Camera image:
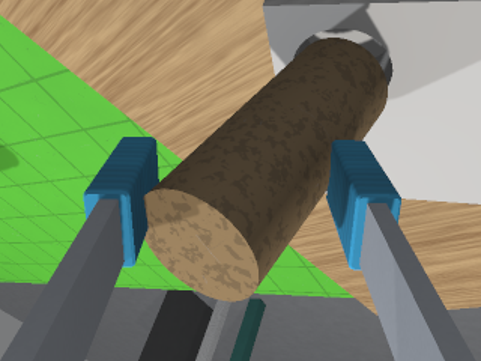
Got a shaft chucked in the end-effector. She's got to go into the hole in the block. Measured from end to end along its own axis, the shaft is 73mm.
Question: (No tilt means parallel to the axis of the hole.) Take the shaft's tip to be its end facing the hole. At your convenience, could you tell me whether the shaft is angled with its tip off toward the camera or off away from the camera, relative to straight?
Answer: Away
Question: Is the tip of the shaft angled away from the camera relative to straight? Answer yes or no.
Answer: yes
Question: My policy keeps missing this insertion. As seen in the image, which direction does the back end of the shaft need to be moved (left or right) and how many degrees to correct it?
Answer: Right, 18 degrees
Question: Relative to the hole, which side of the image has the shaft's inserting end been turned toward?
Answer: Right
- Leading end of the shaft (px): [338, 86]
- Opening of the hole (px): [341, 70]
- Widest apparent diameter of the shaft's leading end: 100 px
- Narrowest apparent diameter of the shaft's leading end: 85 px
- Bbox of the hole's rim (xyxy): [292, 28, 392, 106]
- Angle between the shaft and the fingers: 35°
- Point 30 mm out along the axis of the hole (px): [327, 146]
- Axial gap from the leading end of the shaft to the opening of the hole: 6.8 mm
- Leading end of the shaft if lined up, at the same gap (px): [338, 86]
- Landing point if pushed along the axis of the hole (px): [341, 70]
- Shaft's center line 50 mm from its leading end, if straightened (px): [311, 230]
